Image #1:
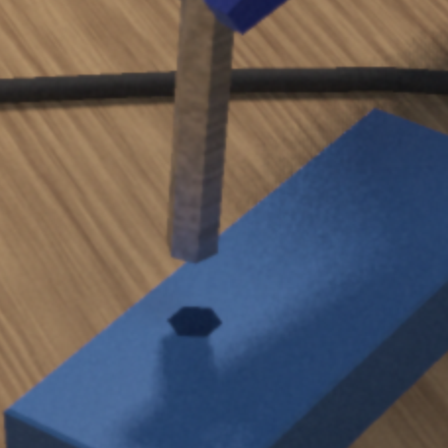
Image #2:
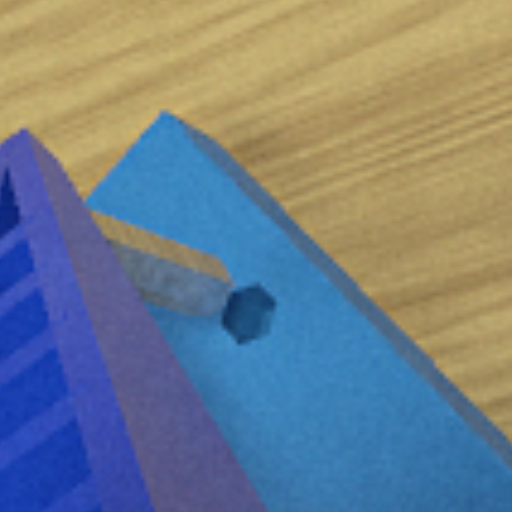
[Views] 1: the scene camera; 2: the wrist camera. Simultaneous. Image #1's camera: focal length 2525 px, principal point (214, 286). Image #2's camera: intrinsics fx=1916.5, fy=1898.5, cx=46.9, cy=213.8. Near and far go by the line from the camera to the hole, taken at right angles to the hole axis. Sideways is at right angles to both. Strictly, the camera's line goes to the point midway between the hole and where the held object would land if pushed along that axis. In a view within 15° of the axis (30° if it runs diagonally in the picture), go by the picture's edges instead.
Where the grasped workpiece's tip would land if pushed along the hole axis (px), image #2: (256, 311)
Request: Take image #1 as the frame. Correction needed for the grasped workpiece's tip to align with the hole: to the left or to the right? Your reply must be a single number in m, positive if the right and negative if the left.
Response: 0.0003
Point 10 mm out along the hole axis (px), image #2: (202, 291)
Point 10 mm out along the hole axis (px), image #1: (194, 258)
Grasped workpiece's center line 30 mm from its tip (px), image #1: (205, 44)
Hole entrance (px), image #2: (248, 313)
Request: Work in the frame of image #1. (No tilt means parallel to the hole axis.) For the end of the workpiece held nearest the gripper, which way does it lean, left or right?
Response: right
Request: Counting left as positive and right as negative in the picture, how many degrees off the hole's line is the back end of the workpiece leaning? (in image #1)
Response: -3.7°
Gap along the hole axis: 0.0106 m
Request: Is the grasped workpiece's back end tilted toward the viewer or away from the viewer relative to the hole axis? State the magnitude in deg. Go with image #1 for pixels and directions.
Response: Away, 0.3 degrees
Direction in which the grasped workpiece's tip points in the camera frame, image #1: [-0.06, 0.80, 0.59]
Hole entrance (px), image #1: (194, 321)
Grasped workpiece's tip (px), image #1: (191, 250)
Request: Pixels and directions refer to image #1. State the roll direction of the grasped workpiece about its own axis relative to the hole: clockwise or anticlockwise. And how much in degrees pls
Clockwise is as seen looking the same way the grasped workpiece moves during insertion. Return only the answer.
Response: Clockwise, 13.2 degrees
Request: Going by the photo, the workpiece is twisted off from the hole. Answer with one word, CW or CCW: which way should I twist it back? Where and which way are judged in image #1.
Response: CCW
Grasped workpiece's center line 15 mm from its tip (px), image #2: (130, 260)
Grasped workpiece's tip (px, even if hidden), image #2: (207, 288)
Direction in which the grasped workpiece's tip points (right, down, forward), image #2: [0.58, 0.21, 0.79]
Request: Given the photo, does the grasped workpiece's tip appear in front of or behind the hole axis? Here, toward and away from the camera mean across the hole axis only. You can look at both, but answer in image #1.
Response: Behind
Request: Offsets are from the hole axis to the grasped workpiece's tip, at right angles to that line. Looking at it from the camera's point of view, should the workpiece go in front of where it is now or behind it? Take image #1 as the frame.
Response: front
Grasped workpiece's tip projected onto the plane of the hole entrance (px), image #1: (192, 317)
